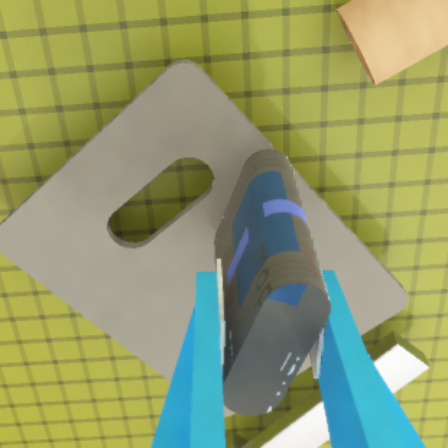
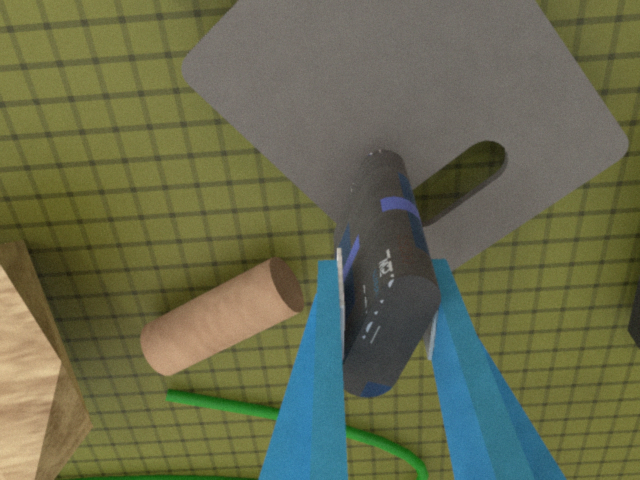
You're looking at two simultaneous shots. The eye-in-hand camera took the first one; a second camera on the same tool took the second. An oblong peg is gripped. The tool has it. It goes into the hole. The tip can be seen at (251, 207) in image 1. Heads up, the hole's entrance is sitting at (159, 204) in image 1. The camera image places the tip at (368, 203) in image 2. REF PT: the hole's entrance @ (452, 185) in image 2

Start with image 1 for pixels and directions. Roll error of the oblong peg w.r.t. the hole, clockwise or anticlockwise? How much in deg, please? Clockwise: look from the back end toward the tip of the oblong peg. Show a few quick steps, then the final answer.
Across its tip, its midline runs from (229, 200) to (273, 214)
Matched to the hole, that would run from (236, 191) to (266, 222)
So it's rolled about 29° anticlockwise
So: 29 degrees anticlockwise
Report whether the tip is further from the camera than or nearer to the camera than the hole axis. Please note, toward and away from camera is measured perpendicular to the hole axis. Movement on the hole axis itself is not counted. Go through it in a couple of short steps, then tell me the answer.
Image 1: tip at (251, 207), hole at (159, 204)
Image 2: tip at (368, 203), hole at (452, 185)
Let g be the gap along the axis, d the offset away from image 1's camera, and s the offset to the right in image 1
s ≈ 21.8 mm
In image 1 it looks -1.7 mm out along the axis: 0.5 g + 0.86 d - 0.13 s = -1.7
In image 2 it looks -3.6 mm out along the axis: 0.51 g - 0.78 d - 0.35 s = -3.6
Solving: g = 5.3 mm, d = -1.7 mm
So: Nearer
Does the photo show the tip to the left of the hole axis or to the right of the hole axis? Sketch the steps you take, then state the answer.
Tip at (251, 207), hole at (159, 204)
Gap along the axis ≈ 5.2 mm
Pushed straight in, it lands at (250, 196)
Its miss has a component of 90.9 px to the right
Scale that way ≈ 4.18 px/mm
Offset = 90.9 / 4.18 = 21.7 mm
So: Right
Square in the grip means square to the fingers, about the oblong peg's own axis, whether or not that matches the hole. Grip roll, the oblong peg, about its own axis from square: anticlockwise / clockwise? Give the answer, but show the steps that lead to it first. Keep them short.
Across its tip, its midline runs from (229, 200) to (273, 214)
Square in the fingers, that would run from (227, 207) to (275, 207)
So it's rolled about 19° clockwise
So: Clockwise
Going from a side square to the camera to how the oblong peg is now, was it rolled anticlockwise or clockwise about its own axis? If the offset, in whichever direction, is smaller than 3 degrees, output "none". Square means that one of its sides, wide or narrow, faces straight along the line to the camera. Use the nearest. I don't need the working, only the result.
Clockwise
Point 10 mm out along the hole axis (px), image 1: (157, 226)
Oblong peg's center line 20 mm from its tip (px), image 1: (258, 256)
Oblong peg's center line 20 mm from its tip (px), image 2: (374, 249)
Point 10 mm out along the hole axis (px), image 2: (460, 205)
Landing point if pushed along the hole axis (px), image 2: (366, 193)
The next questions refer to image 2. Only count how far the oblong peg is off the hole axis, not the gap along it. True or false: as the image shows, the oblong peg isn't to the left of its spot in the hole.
False
